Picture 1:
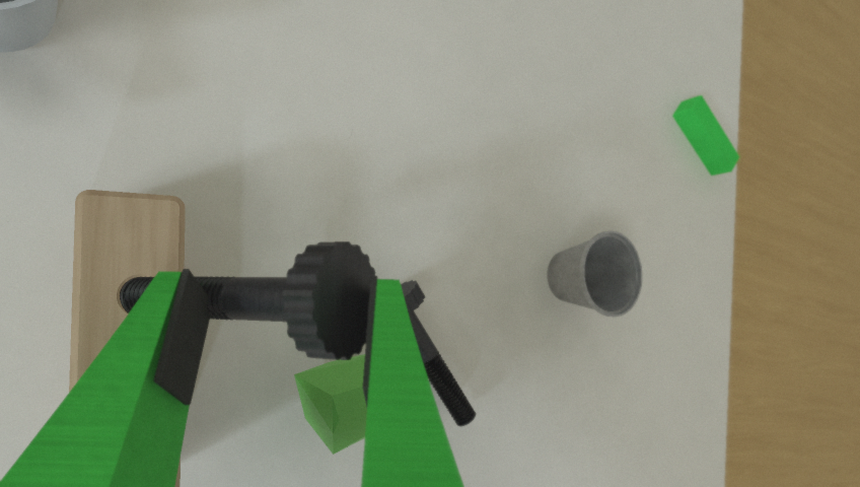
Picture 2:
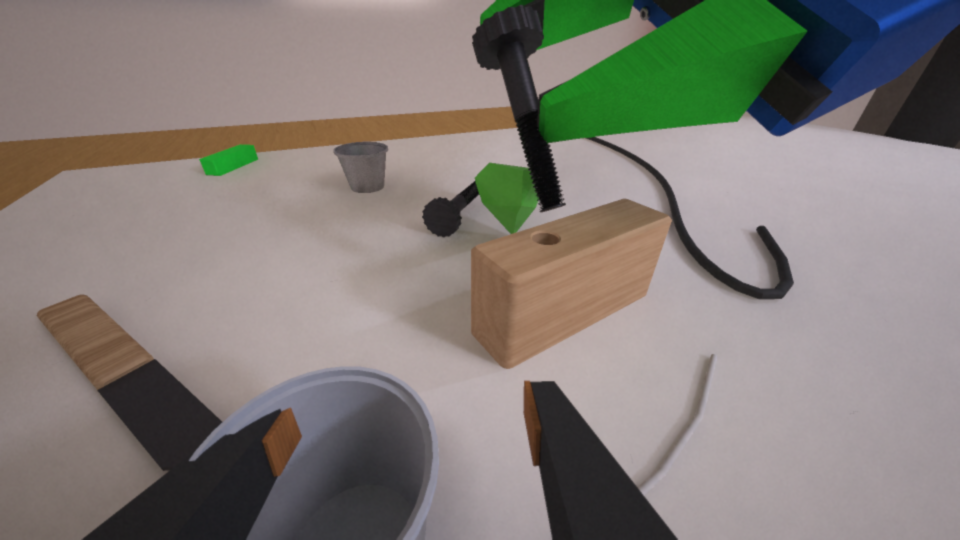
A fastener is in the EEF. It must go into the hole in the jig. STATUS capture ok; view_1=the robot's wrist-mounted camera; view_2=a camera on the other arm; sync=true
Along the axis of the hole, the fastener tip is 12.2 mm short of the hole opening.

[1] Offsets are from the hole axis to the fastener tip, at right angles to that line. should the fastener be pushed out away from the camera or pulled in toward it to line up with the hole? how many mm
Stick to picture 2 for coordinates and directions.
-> pushed out away from the camera, 1 mm

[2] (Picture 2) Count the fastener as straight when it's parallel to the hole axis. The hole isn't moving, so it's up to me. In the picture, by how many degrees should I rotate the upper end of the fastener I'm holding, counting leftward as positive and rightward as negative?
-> -22°

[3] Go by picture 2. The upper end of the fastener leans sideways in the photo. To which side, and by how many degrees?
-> Left, 22°

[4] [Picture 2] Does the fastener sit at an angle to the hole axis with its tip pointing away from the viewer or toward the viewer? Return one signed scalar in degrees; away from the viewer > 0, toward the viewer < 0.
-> -26

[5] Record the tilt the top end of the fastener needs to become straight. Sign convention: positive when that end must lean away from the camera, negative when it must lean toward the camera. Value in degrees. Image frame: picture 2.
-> -26°
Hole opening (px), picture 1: (140, 295)
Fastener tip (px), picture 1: (137, 296)
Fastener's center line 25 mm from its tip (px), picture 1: (209, 297)
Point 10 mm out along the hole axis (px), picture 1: (143, 295)
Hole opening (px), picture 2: (545, 237)
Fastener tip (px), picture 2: (553, 208)
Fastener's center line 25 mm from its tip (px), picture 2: (534, 140)
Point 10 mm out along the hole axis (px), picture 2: (548, 213)
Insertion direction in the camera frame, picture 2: [-0.01, 0.83, 0.56]
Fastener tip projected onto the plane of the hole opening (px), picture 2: (549, 238)
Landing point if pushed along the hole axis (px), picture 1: (134, 296)

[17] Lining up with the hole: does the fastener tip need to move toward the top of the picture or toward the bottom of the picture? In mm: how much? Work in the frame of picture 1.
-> 0 mm

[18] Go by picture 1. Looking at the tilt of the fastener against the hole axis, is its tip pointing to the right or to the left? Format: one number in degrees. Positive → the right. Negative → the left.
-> -34

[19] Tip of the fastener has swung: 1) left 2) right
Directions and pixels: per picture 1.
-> 1
